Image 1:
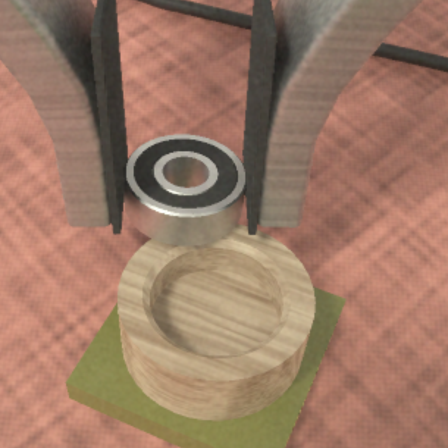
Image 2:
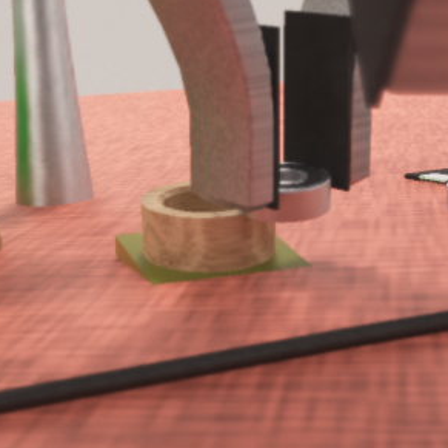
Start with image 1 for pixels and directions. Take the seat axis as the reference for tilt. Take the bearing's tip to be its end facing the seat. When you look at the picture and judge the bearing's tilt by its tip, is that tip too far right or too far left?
The tip is too far left.
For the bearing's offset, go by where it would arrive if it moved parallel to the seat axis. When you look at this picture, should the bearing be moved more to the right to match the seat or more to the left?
right
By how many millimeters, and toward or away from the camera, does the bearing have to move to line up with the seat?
17.5 mm toward the camera.
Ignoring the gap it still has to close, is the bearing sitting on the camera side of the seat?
No
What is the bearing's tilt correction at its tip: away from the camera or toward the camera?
The tip needs 2° away from the camera.
